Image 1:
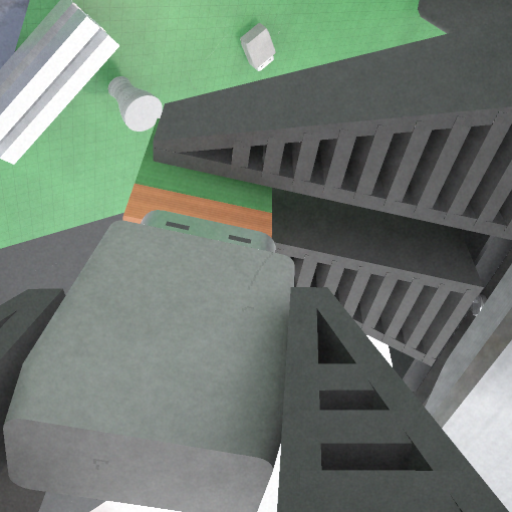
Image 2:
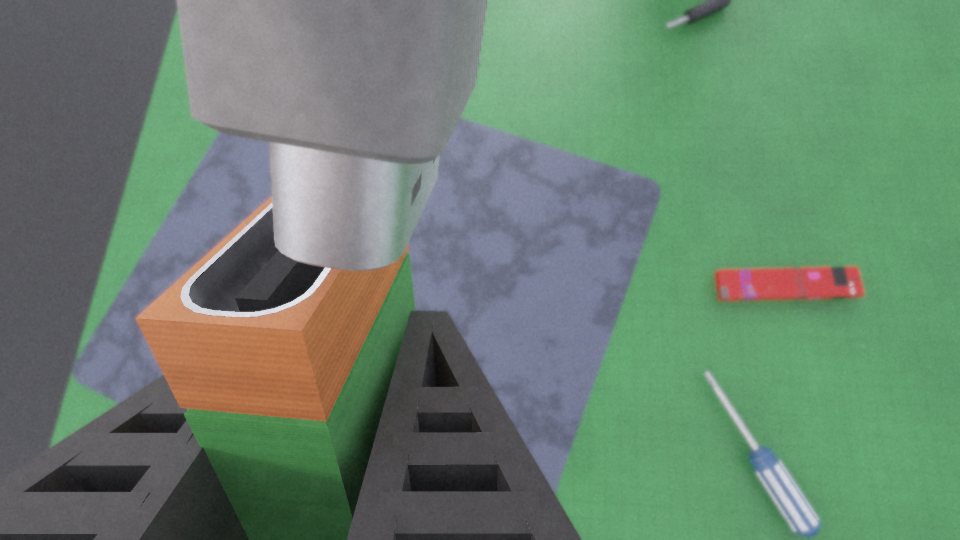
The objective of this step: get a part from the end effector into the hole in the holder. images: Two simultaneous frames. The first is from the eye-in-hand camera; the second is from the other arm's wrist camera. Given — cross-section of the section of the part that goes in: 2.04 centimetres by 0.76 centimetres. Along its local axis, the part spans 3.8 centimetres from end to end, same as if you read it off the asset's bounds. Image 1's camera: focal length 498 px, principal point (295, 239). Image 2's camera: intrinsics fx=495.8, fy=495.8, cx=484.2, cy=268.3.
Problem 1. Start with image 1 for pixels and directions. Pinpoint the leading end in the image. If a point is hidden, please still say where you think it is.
(208, 241)

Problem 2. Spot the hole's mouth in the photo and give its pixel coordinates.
(194, 254)

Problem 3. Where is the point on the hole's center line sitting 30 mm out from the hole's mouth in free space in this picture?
(164, 427)

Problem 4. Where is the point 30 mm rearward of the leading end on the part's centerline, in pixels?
(160, 402)

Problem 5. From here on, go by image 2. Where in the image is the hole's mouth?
(299, 231)

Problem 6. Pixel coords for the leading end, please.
(371, 203)

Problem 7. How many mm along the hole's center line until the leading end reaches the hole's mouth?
3.6 mm

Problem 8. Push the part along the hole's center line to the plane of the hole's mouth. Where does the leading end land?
(377, 245)

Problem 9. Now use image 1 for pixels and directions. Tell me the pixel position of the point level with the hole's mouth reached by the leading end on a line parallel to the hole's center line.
(211, 225)

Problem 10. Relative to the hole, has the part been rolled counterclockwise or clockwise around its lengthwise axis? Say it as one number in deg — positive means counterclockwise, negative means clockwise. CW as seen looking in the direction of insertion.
3.1

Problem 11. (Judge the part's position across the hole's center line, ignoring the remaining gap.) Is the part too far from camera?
No

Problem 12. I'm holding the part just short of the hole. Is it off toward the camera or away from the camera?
It's off toward the camera.

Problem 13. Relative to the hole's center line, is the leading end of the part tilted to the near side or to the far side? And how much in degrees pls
far side, 9.0°

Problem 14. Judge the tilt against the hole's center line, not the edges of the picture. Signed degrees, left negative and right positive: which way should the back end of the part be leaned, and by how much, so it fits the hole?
+4.9°

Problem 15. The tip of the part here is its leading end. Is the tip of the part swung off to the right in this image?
Yes.

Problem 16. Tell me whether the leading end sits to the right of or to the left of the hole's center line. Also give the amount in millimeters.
right, 1.9 mm

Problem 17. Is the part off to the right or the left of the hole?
It's off to the right.

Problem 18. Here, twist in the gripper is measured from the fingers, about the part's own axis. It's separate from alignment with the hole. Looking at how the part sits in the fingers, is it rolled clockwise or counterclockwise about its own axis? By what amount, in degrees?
clockwise, 15.4°

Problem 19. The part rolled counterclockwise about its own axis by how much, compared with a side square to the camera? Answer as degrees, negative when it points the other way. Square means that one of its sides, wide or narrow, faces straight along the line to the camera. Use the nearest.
5.1
